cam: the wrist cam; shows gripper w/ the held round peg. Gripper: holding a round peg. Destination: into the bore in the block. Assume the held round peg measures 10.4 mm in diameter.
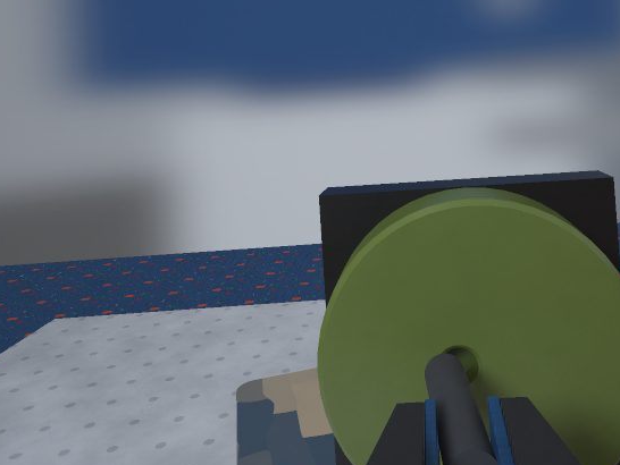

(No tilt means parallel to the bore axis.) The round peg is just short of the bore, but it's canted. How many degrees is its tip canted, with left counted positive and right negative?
+6°
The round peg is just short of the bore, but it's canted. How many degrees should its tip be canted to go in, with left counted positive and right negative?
-6°
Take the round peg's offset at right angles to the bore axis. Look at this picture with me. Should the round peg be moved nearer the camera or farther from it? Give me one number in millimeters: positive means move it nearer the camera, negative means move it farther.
-3.2 mm
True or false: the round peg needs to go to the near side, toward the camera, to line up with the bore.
False
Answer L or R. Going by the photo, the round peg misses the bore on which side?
L
